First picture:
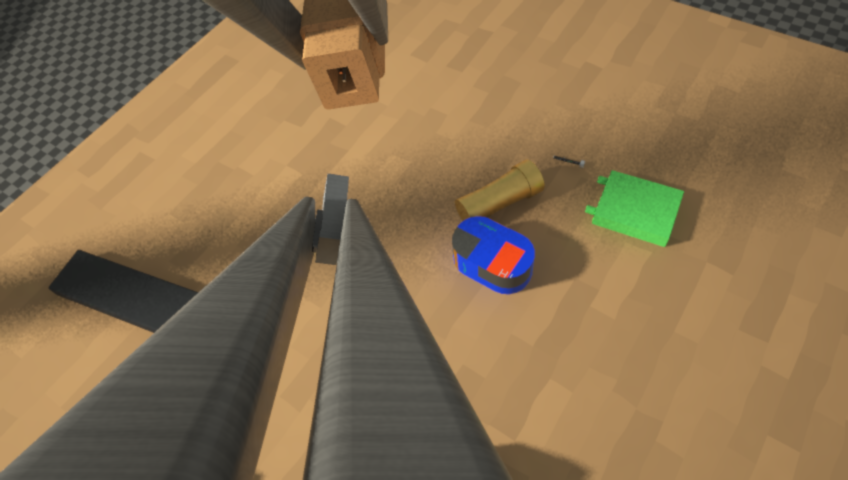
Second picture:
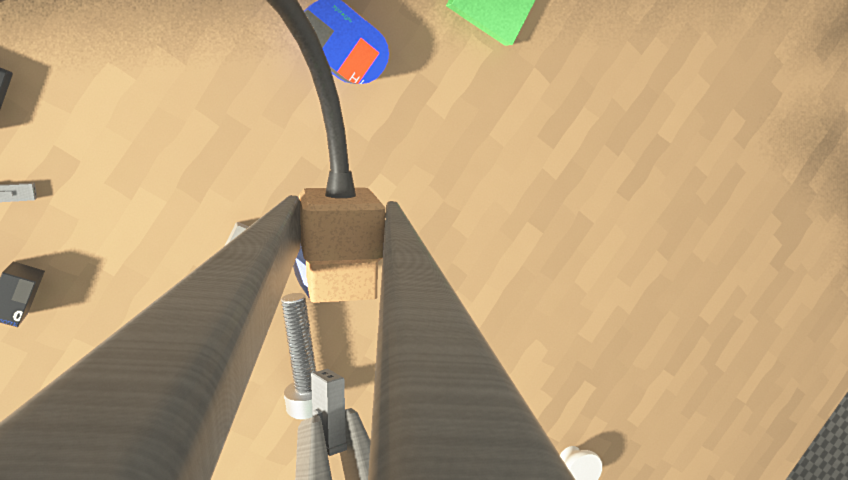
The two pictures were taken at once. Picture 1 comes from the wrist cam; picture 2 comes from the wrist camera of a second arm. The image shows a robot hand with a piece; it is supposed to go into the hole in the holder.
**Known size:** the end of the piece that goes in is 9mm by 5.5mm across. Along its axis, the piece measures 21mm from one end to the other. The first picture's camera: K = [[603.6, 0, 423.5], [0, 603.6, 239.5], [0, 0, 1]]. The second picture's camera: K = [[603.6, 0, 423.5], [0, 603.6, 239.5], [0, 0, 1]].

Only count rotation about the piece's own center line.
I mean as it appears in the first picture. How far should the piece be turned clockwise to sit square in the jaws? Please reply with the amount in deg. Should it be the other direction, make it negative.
-8.5
